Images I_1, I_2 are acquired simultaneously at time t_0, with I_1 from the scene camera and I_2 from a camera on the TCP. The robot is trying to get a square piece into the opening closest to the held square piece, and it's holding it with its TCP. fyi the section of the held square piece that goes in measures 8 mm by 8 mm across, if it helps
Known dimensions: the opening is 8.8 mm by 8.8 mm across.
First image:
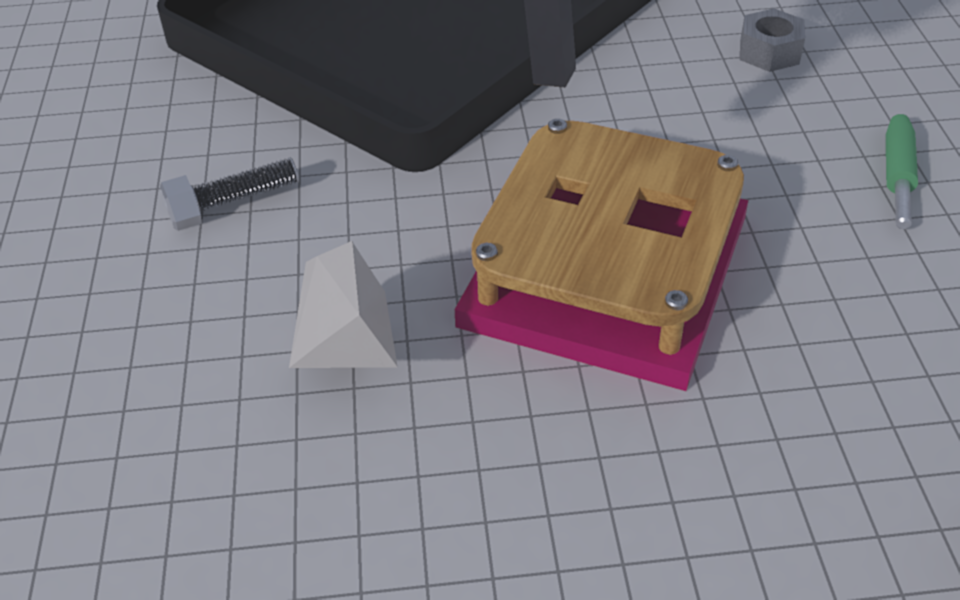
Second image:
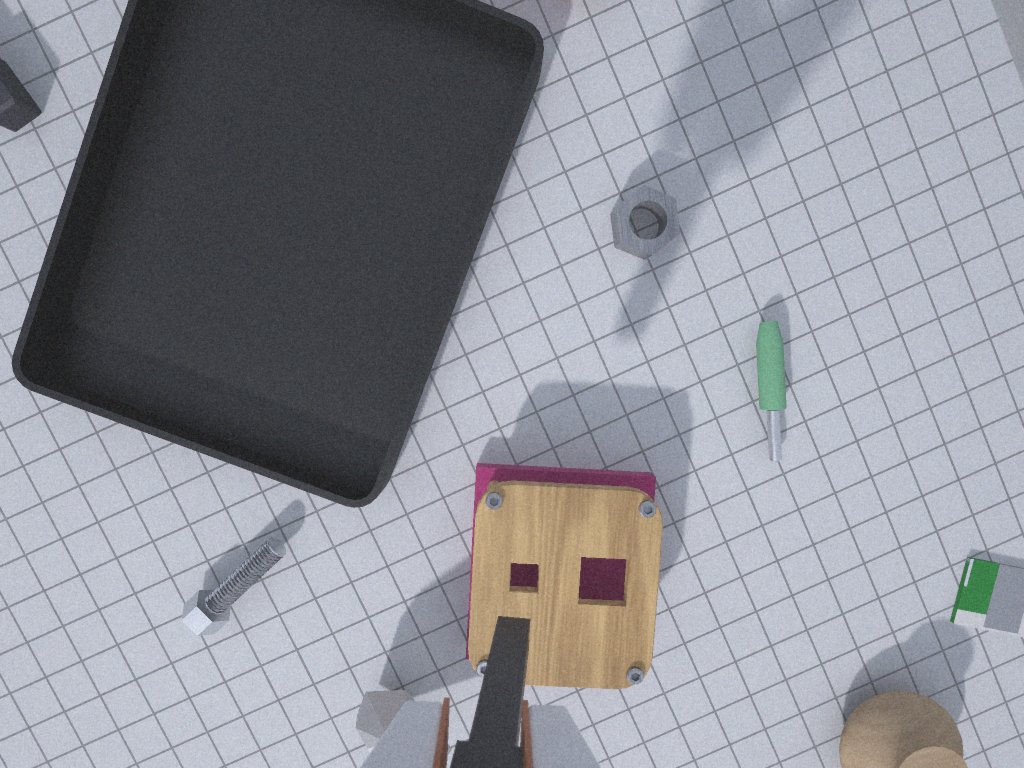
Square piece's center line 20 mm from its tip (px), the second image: (505, 678)
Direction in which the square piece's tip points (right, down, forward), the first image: [0.13, 0.71, 0.69]
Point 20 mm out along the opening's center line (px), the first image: (569, 127)

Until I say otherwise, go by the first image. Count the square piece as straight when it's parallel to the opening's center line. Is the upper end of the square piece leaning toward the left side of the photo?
Yes

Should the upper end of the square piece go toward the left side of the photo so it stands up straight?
No
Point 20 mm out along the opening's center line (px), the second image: (527, 607)
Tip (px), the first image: (555, 78)
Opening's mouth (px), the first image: (567, 190)

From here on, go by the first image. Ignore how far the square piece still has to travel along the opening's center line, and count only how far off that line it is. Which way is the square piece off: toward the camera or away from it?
Away from the camera, 1.2 mm.

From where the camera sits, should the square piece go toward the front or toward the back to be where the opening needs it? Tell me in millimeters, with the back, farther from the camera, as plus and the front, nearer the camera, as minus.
-1.2 mm
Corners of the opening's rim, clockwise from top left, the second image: (511, 563), (539, 564), (538, 592), (509, 591)
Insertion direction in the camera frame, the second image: [-0.02, -0.07, 1.00]
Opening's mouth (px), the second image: (524, 577)
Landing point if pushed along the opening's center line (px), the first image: (551, 186)
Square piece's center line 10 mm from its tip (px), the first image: (551, 41)
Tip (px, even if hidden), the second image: (513, 631)
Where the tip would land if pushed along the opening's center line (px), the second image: (511, 577)
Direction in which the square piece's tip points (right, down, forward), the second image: [0.09, -0.07, 0.99]

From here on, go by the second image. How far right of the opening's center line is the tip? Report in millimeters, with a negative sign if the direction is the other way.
-4.1

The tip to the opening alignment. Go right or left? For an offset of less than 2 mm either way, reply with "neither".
Right
